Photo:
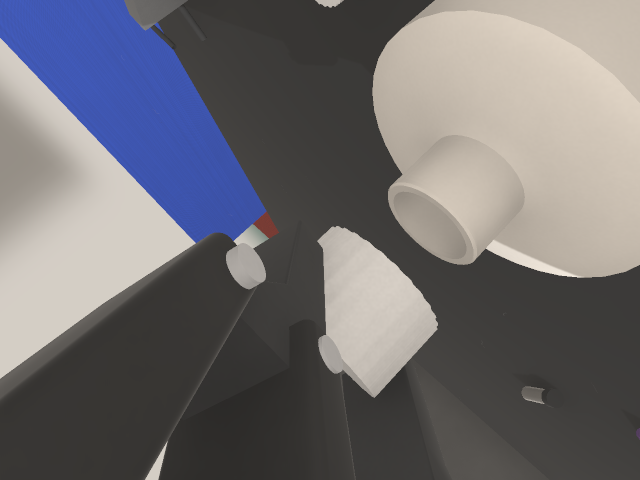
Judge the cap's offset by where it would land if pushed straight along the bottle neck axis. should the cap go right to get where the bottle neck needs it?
no

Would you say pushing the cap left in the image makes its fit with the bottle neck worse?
No
